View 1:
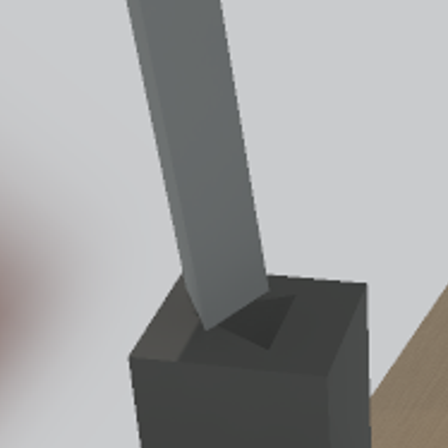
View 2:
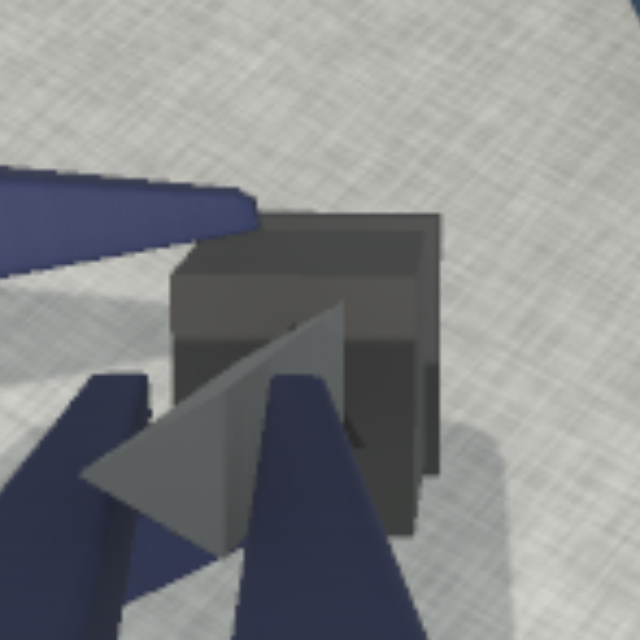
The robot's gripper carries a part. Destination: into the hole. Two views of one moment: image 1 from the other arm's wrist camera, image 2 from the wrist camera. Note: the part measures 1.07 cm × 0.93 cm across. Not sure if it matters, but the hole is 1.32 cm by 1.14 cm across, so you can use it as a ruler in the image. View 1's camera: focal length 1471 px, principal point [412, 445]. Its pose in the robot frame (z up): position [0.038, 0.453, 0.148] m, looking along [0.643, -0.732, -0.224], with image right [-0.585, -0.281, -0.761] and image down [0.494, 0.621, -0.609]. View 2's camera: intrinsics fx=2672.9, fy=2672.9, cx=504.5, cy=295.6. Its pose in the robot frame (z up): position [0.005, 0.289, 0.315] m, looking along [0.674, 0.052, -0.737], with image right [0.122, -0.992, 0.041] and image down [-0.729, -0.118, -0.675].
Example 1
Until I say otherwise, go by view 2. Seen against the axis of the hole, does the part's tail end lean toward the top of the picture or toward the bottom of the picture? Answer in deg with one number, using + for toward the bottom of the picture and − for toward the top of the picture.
-4.1

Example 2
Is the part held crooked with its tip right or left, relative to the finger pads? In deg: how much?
2.8° right

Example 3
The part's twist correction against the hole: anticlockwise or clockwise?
The twist correction is anticlockwise.

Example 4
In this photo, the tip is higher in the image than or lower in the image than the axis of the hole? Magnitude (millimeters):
4.3 mm higher

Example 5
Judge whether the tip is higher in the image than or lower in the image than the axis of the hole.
Higher

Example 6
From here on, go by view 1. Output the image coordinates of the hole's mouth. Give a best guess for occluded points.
[252, 318]

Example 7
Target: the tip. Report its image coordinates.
[220, 302]

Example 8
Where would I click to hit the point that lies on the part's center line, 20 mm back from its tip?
[191, 153]

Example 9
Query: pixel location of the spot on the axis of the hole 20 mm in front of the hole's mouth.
[240, 166]

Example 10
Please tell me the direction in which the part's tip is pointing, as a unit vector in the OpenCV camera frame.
[0.08, 0.78, 0.61]

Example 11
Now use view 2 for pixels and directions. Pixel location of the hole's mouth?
[293, 406]

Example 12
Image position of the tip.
[308, 361]

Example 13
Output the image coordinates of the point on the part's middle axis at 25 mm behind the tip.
[270, 393]

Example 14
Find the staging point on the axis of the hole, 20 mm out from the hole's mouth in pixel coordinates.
[274, 453]

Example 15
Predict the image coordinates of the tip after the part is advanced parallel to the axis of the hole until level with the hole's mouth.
[309, 359]

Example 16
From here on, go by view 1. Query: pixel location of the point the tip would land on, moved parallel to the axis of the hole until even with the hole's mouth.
[221, 309]

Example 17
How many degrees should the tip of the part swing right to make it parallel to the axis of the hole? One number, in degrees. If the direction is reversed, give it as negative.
-4.8

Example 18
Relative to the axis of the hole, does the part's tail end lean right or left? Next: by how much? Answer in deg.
4.8° left

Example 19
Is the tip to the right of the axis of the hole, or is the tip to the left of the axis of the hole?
Left
